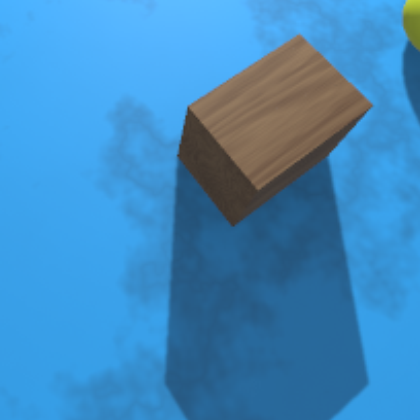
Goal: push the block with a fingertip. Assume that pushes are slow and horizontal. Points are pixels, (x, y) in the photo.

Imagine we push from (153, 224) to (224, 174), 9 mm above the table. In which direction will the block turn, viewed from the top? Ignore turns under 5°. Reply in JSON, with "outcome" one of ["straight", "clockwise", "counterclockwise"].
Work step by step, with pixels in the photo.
In the photo, it goes mostly right.
The center of mass is at (265, 133). Projected to the push's height, it's at (256, 149).
The push's line passes through the center of mass.
Pushing right, through the center of mass, slides it with almost no turn.
Answer: {"outcome": "straight"}
